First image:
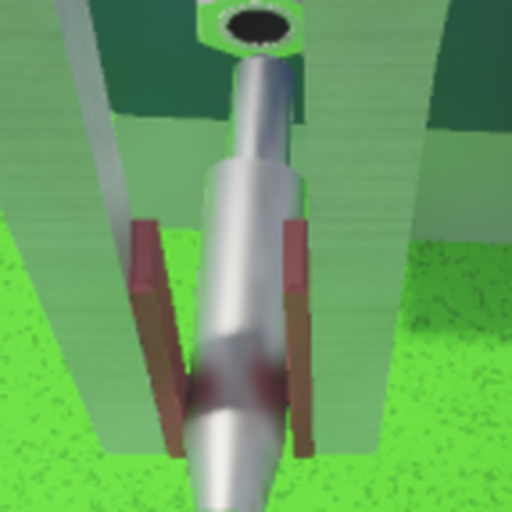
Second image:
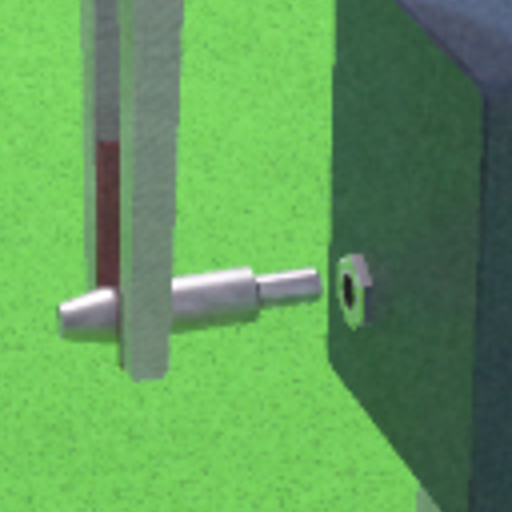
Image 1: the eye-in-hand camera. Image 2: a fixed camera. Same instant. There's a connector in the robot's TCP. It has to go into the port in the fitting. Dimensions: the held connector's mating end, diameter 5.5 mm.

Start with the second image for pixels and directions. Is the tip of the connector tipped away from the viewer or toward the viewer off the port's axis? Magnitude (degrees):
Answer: 4° toward

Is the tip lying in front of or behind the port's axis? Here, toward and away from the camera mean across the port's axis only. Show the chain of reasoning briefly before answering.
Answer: The second image: tip at (319, 284), port at (349, 291)
The first image: tip at (265, 65), port at (258, 27)
Let g be the gap along the axis, d the offset away from the second image's camera, and s the offset downward in the second image
s ≈ -1.7 mm
In the second image it looks 4.4 mm out along the axis: 0.95 g + 0.31 d = 4.4
In the first image it looks 0.7 mm across the axis (right is positive): -0.89 d + 0.45 s = 0.7
Solving: g = 5.2 mm, d = -1.6 mm
So: in front
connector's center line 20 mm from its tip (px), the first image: (248, 278)
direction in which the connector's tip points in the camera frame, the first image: [0.07, -0.98, 0.17]
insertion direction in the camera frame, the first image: [0.02, -0.98, 0.22]
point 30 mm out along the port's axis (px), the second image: (166, 314)
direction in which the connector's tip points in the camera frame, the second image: [0.98, -0.14, 0.17]
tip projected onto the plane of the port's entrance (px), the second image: (351, 280)
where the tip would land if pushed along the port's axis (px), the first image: (267, 12)

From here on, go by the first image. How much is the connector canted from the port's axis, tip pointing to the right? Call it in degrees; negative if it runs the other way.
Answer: 3

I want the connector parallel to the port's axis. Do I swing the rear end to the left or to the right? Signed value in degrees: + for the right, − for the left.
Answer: 3
